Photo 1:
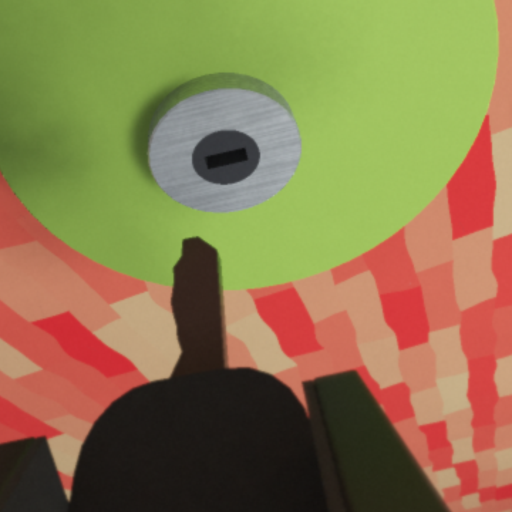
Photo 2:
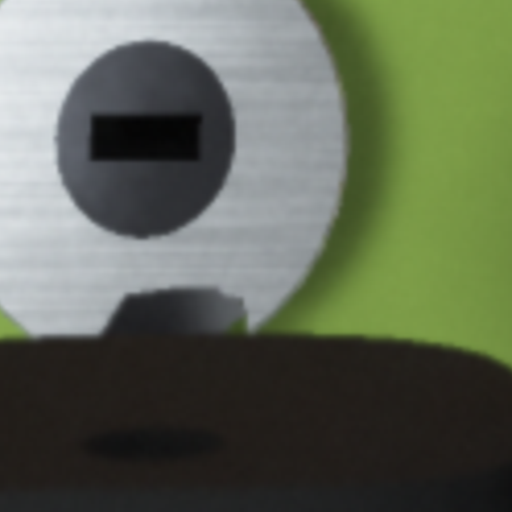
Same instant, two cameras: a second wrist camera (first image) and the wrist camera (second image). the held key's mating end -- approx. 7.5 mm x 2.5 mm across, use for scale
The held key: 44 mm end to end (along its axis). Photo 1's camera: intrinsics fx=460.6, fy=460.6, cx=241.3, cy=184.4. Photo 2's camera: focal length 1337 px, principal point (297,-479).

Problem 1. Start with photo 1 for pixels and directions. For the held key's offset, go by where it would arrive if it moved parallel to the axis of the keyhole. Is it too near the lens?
Yes
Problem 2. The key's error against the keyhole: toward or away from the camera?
Toward
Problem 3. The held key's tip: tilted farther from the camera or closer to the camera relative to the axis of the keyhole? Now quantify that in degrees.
3° closer
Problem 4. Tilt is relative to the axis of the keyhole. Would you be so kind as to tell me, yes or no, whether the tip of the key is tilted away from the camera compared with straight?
No
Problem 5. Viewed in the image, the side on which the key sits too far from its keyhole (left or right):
Left
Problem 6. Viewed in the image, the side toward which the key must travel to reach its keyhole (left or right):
Right
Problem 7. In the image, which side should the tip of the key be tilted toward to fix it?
Left
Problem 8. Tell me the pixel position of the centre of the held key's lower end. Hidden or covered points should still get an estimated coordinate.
(192,242)
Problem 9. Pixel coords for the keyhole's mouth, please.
(226,158)
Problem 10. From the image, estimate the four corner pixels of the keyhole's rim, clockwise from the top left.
(203,156), (245,147), (248,160), (207,169)
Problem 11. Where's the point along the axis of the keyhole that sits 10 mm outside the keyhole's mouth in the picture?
(231,192)
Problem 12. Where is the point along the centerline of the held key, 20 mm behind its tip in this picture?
(194,382)
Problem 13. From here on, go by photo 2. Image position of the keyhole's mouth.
(145,136)
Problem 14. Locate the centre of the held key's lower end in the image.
(197,312)
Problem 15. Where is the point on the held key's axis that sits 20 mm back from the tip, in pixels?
(181,384)
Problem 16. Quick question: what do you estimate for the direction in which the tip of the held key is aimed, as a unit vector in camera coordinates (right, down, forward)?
[-0.04, 0.40, 0.92]
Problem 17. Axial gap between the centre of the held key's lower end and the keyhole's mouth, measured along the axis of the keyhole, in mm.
27 mm
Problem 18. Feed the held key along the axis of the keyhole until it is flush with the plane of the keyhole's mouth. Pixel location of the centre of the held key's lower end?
(223,243)
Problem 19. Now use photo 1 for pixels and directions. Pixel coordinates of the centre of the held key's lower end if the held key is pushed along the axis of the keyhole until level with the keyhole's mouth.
(187,136)
